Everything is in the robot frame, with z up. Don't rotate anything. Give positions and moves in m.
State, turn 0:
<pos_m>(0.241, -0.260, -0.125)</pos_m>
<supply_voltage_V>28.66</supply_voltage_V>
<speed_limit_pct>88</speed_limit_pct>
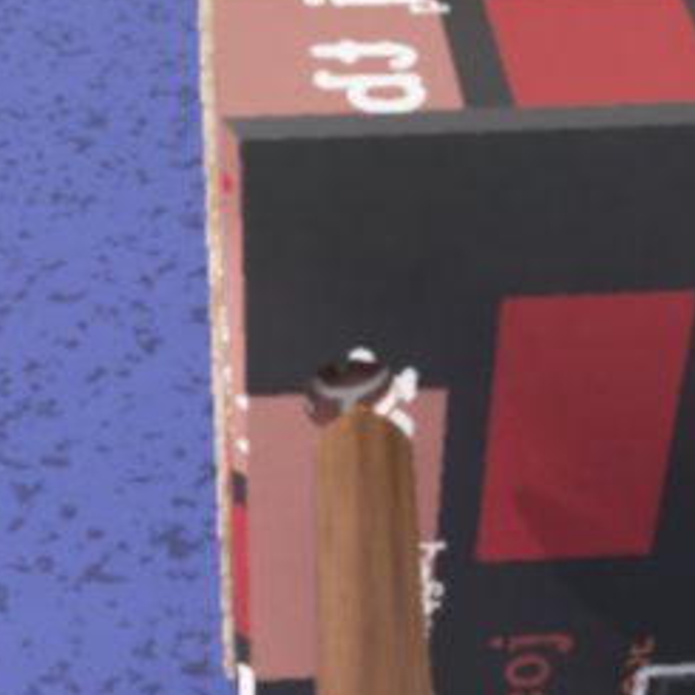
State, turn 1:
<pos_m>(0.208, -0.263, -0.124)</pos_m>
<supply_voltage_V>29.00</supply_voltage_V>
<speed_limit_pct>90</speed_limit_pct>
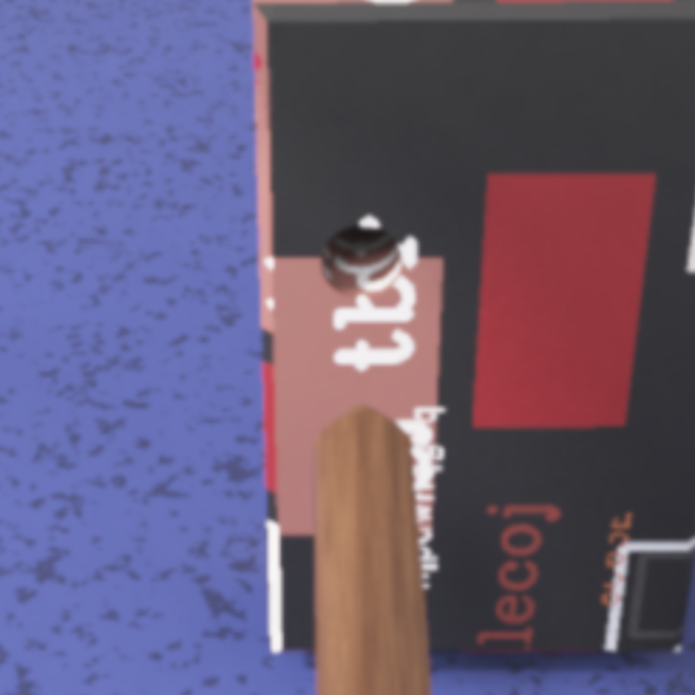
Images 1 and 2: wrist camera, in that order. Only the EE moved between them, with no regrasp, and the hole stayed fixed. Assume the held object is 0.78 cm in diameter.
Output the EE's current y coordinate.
-0.263

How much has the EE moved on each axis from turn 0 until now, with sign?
(-0.033, -0.003, 0.001)
